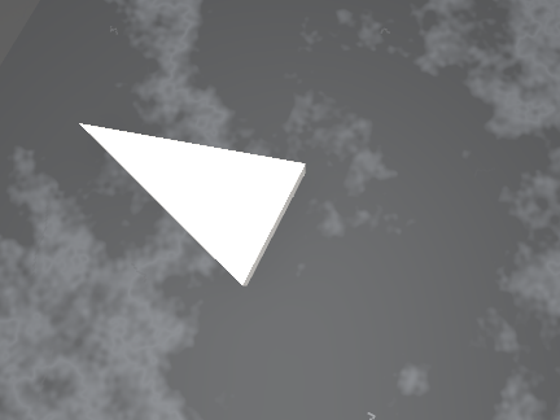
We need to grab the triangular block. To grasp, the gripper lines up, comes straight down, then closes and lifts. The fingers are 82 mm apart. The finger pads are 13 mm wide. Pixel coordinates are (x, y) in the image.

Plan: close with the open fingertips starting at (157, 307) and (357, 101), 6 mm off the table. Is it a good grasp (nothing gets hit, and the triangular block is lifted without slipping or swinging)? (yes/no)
yes
